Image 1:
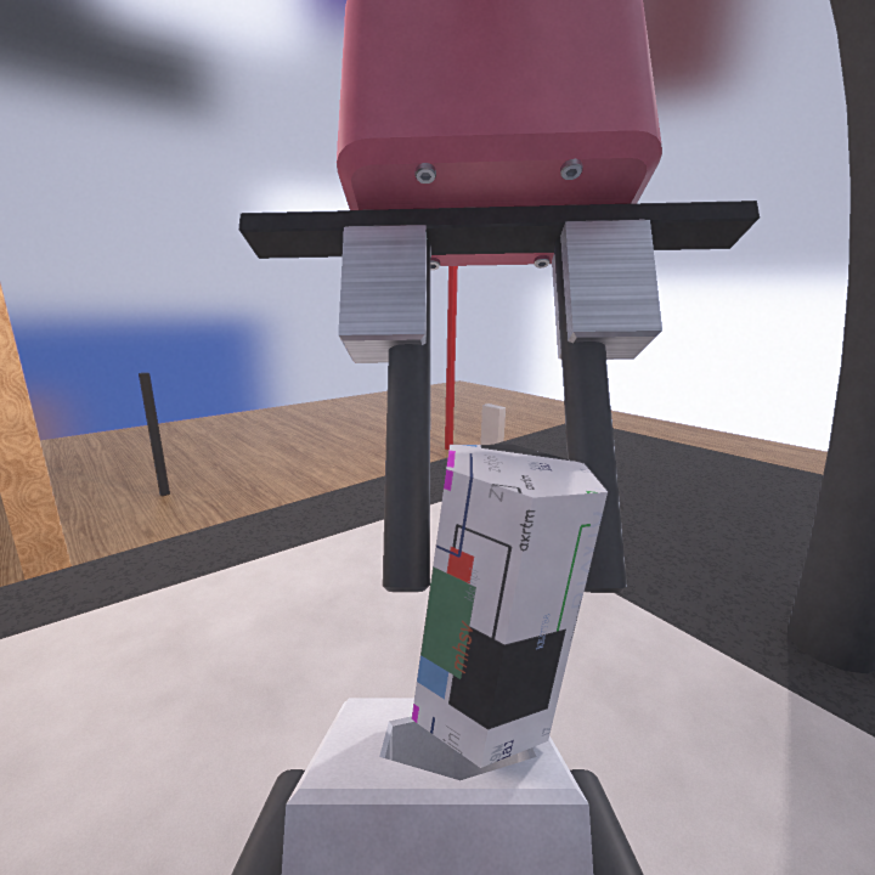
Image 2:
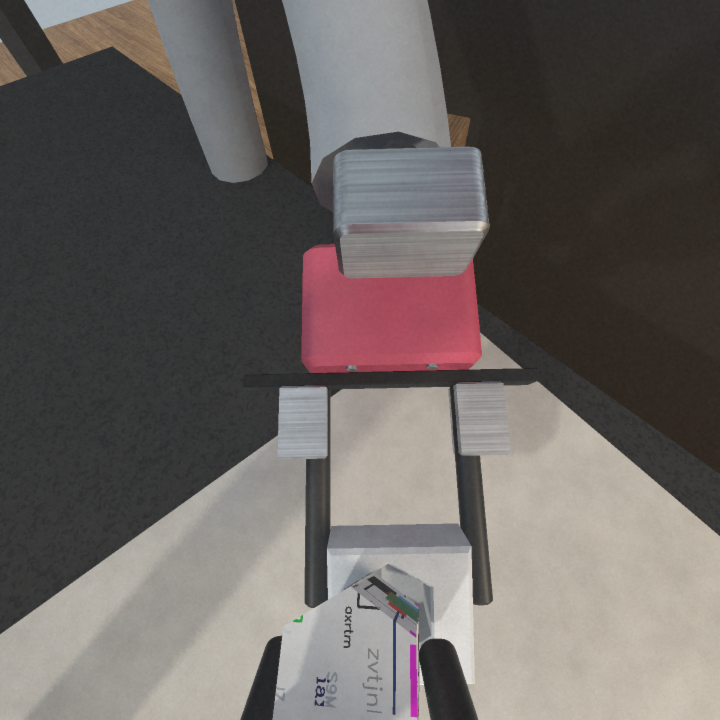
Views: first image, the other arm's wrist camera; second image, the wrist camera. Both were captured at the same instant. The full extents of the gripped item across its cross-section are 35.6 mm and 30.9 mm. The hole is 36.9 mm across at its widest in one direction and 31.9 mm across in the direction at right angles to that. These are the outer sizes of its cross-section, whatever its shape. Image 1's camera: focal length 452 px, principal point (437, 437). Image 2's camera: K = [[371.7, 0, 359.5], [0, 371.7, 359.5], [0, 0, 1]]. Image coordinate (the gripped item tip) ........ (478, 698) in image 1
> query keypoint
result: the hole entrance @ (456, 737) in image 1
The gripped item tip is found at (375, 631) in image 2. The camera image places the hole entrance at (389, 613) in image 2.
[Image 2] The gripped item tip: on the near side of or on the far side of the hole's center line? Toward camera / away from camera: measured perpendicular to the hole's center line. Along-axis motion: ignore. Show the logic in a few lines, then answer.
Image 2: tip at (375, 631), hole at (389, 613)
Image 1: tip at (478, 698), hole at (456, 737)
Let g be the gap along the axis, d the offset away from image 2's camera, and s the offset to the right in image 2
s ≈ -5.6 mm
In image 2 it looks 4.9 mm out along the axis: 0.56 g + 0.83 d + 0.02 s = 4.9
In image 1 it looks 8.0 mm out along the axis: 0.93 g + 0.36 d - 0.03 s = 8.0
Solving: g = 8.2 mm, d = 0.5 mm
So: Far side

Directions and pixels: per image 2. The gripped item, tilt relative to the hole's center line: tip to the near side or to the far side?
Far side

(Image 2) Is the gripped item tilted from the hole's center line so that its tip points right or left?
Right
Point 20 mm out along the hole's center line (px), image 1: (455, 646)
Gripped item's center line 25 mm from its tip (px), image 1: (494, 609)
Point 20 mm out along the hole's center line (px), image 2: (393, 654)
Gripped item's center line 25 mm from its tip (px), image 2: (366, 647)
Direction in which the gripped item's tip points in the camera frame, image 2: [0.15, 0.46, 0.88]
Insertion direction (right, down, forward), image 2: [0.01, 0.01, 1.00]
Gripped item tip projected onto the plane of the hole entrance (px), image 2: (374, 616)
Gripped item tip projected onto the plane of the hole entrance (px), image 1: (479, 735)

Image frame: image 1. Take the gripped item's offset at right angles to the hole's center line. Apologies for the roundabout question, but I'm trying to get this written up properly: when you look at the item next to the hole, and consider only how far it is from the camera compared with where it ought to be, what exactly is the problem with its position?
It's too far from the camera

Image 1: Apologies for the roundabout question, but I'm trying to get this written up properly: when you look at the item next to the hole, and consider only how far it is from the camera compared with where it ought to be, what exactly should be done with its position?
Move it closer to the camera
